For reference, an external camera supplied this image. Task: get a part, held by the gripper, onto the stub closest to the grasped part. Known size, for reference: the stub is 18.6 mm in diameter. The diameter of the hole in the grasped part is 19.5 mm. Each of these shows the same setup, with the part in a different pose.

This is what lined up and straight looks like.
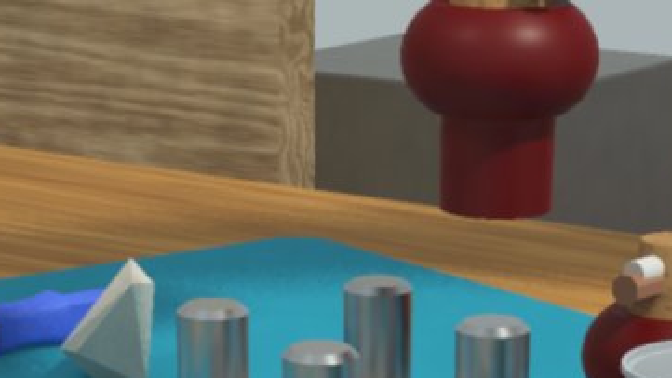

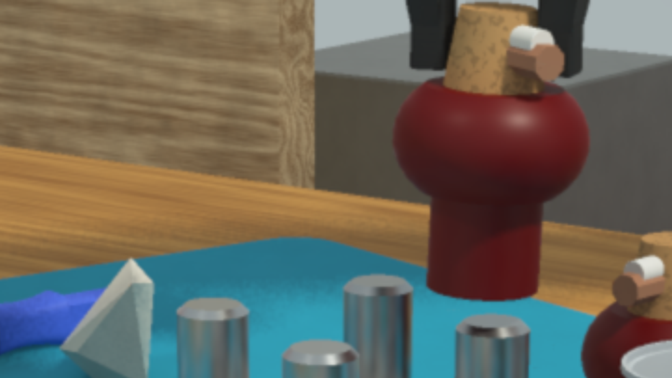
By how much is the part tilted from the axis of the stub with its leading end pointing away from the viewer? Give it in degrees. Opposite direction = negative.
0.4
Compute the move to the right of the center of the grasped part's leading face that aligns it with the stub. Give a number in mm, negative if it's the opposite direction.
2.9
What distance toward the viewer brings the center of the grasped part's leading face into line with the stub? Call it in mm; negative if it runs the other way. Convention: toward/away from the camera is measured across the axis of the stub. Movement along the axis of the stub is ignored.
0.1
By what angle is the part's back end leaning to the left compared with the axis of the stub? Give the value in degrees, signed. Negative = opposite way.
-2.0
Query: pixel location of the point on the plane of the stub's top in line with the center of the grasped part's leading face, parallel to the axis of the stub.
[481, 320]
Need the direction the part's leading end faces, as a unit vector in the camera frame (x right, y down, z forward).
[-0.03, 0.95, 0.30]

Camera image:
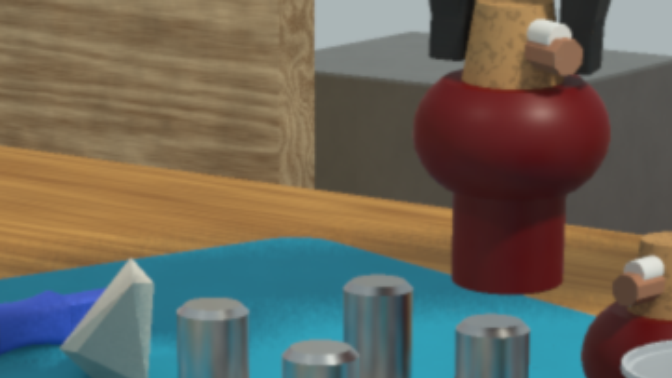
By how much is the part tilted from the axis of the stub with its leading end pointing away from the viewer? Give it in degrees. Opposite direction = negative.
2.8
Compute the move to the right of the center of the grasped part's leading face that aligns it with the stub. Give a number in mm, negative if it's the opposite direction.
-3.2
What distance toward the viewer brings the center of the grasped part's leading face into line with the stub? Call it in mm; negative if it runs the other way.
1.3
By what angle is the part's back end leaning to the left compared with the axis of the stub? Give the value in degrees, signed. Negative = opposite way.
-0.2
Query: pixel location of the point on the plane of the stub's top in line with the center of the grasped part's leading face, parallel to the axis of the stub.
[505, 319]
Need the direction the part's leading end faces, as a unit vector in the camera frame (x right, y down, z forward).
[0.00, 0.94, 0.34]

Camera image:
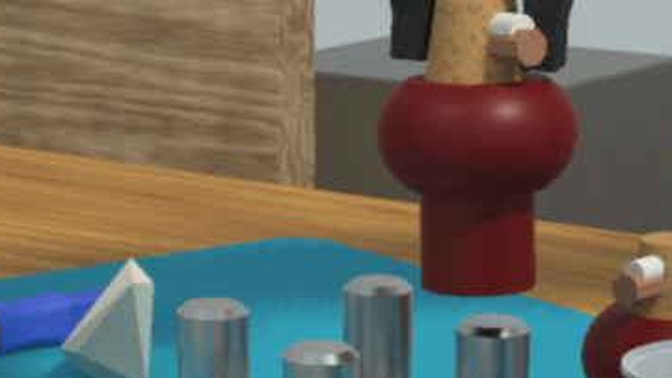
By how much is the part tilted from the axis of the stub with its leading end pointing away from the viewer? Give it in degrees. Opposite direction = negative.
-2.0
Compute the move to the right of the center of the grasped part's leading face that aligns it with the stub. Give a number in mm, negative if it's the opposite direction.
3.9
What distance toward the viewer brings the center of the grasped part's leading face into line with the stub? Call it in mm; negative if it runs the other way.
-13.6
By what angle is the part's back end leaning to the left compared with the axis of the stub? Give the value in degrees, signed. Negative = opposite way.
1.7
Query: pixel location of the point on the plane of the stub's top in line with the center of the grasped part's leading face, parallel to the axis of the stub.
[477, 333]
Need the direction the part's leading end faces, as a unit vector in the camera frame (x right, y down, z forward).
[0.03, 0.97, 0.26]

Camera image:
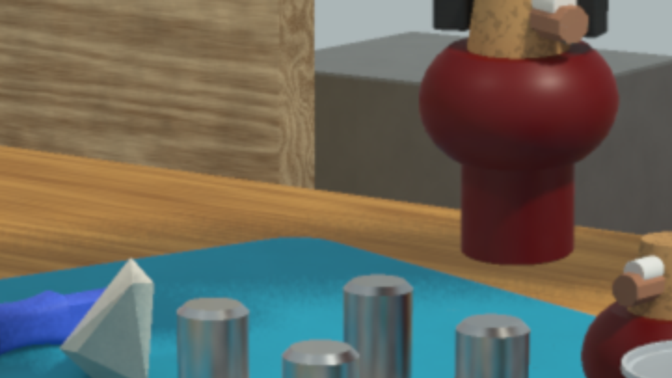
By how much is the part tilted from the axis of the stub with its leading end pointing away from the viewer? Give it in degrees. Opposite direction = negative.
4.3
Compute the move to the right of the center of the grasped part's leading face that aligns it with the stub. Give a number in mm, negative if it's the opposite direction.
-5.5
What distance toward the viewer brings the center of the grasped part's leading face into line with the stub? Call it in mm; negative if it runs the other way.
-2.1
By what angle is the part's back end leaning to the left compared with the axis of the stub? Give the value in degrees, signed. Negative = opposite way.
1.1
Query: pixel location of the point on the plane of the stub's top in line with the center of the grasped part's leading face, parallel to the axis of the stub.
[514, 323]
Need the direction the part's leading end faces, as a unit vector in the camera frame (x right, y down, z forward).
[0.03, 0.93, 0.36]

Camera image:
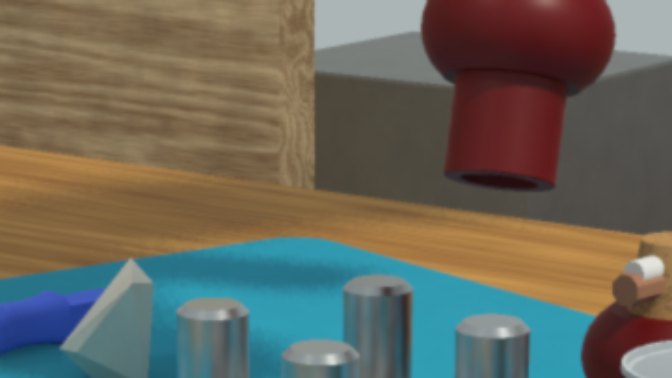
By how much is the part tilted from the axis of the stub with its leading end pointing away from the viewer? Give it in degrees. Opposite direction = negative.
-19.8
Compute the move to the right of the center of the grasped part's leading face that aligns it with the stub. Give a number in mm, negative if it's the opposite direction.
-0.7
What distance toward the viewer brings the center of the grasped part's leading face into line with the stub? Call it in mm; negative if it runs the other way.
3.6
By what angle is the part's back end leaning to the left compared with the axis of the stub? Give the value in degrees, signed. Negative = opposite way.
-5.7
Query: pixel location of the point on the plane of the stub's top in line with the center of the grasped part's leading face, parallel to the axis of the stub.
[495, 317]
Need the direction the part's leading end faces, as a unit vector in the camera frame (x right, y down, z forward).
[-0.13, 0.99, -0.04]

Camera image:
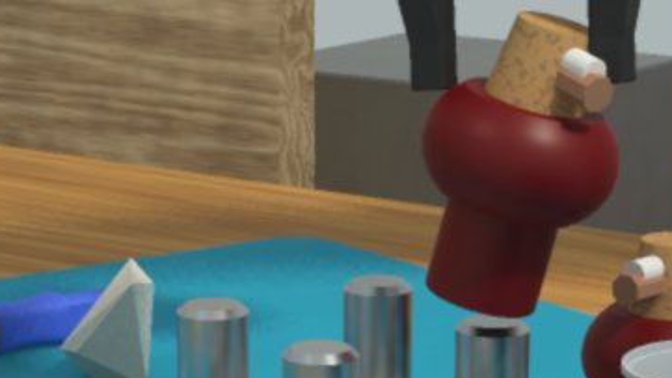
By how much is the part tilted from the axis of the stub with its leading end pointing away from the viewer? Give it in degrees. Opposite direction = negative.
3.9
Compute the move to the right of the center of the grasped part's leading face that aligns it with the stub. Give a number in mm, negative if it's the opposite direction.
3.4
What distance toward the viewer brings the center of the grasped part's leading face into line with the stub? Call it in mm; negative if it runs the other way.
-10.4
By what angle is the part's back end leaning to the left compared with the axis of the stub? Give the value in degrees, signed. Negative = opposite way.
-13.8
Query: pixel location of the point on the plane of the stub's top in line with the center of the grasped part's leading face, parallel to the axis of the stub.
[478, 330]
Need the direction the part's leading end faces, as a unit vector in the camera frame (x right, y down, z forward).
[-0.23, 0.90, 0.37]

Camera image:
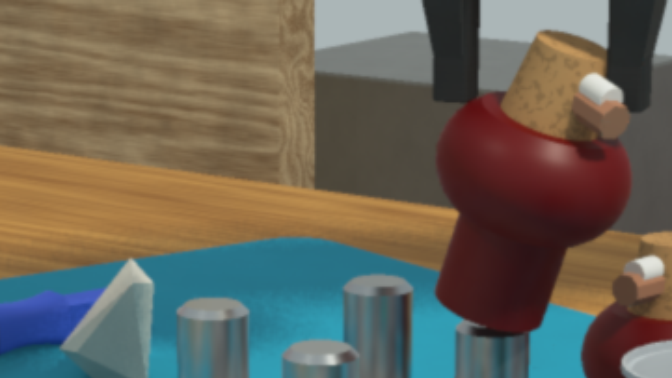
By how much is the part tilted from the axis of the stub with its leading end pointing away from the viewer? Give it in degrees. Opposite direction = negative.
8.0
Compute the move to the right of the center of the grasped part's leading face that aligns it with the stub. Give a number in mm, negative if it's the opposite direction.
1.3
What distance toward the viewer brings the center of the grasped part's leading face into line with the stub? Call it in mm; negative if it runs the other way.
-3.4
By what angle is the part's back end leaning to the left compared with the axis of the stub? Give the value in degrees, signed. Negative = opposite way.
-15.8
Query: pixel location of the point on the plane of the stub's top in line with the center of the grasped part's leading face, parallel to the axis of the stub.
[487, 324]
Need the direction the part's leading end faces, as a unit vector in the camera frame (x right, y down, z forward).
[-0.26, 0.87, 0.43]
